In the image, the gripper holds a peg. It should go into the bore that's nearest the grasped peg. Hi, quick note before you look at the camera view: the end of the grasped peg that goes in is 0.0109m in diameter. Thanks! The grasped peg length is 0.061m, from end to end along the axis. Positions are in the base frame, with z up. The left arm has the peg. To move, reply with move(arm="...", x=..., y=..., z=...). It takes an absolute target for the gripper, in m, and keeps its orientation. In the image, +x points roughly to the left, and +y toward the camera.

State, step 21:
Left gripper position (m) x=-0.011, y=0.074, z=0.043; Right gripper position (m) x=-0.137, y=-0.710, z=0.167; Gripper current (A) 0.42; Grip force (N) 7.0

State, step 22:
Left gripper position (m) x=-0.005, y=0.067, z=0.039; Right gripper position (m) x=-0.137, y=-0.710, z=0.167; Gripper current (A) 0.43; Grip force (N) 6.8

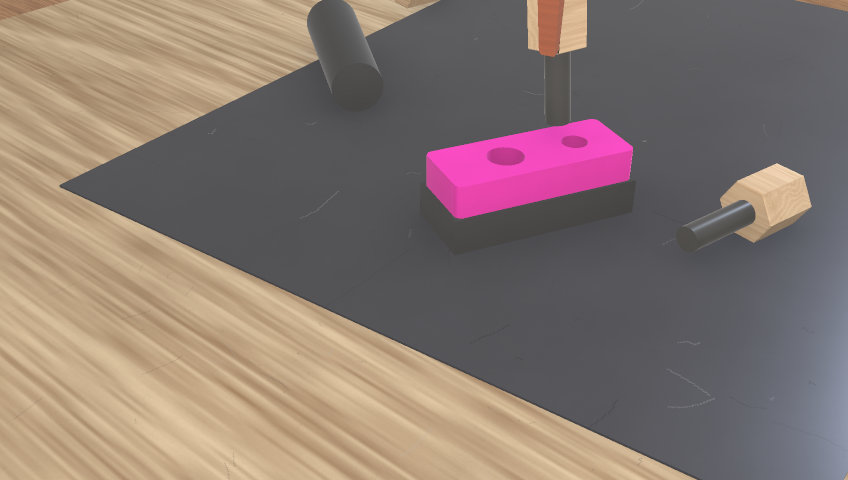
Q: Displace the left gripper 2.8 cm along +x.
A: move(arm="left", x=0.023, y=0.067, z=0.039)
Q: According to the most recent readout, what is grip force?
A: 6.8 N
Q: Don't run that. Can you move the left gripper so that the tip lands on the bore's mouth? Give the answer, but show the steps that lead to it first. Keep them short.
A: Now at x=-0.005, y=0.067, z=0.039
Move by x=-0.007, y=0.006, z=-0.006
x: -0.005 - 0.007 = -0.012
y: 0.067 + 0.006 = 0.073
z: 0.039 - 0.006 = 0.033
Answer: move(arm="left", x=-0.012, y=0.073, z=0.033)
